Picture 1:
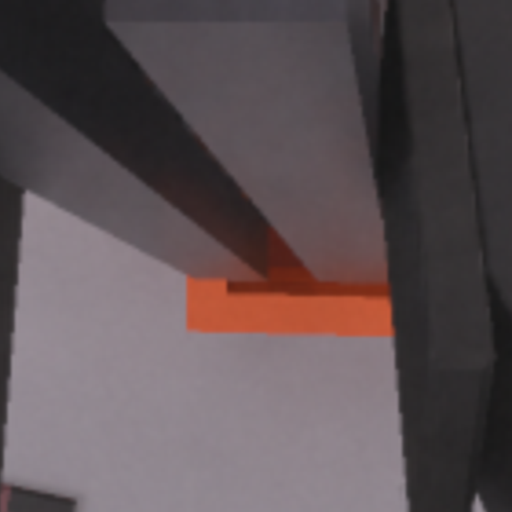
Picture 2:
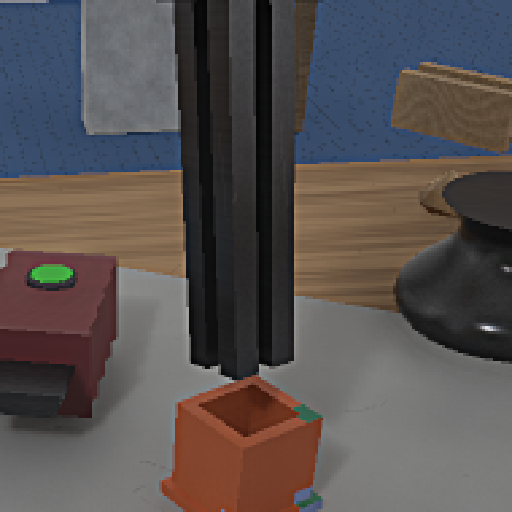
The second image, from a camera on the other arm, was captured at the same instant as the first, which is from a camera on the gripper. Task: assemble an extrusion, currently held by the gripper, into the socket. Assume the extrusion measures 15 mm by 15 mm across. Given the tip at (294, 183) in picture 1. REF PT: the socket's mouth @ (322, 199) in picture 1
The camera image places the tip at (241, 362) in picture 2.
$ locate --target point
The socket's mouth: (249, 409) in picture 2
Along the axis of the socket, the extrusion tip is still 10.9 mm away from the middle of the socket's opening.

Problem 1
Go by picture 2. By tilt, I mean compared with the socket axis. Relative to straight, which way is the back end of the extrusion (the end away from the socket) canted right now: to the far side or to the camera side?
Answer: Far side

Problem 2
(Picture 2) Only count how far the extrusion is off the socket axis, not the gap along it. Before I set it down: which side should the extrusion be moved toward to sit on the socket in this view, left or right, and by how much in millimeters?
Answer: Right, 2.6 millimeters

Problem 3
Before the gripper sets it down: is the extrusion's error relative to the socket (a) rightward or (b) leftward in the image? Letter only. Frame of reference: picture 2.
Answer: b

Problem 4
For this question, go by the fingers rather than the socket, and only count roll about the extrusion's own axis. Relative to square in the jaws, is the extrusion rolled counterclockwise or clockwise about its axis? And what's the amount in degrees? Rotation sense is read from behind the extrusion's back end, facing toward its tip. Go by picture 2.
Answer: Clockwise, 1 degree
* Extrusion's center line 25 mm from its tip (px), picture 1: (274, 147)
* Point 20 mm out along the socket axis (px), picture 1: (308, 222)
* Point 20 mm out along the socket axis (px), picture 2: (258, 323)
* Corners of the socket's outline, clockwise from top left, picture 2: (197, 404), (253, 383), (301, 414), (244, 437)
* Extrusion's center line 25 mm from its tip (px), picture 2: (238, 239)
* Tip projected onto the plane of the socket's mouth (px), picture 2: (236, 407)
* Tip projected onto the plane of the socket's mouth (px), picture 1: (302, 173)

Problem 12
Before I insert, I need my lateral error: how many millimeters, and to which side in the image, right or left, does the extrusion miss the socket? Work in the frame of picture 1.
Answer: 1.6 mm, left

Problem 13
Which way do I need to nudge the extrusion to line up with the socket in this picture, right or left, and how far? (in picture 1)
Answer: Right, 1.6 mm
